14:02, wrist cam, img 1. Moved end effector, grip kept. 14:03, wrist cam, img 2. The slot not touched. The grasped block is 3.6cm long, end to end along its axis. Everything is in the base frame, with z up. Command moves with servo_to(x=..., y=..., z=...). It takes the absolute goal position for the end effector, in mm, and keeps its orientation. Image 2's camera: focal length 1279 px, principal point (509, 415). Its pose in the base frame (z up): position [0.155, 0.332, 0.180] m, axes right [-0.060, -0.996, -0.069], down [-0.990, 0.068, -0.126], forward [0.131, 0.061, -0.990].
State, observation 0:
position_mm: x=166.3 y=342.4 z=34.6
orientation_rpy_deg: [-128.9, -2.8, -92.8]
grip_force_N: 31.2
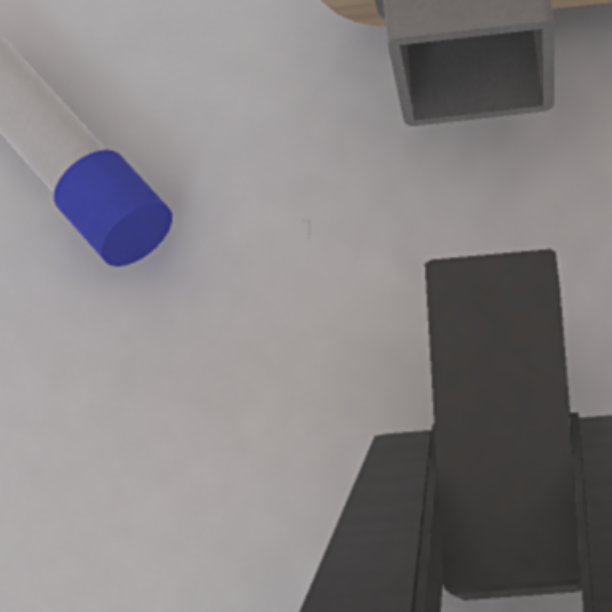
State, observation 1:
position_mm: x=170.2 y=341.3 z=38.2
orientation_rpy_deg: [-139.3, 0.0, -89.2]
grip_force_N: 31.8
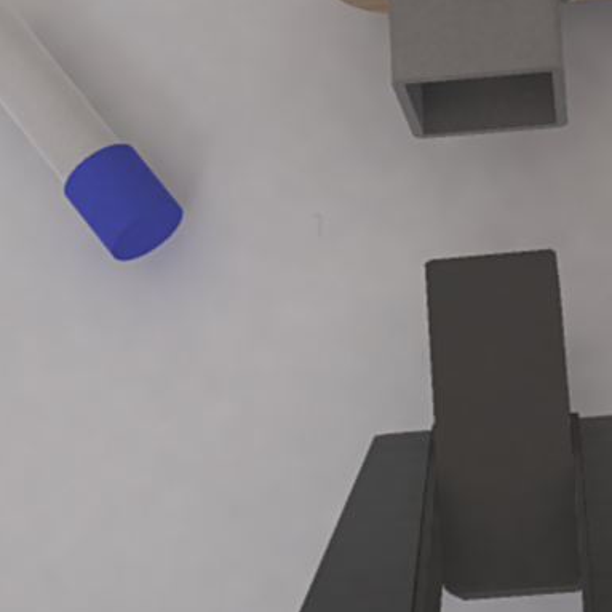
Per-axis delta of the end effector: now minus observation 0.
x=3.9 y=-1.1 z=3.6
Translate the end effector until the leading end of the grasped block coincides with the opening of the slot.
servo_to(x=187.9, y=341.0, z=43.7)
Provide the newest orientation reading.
[-139.3, 0.0, -89.2]
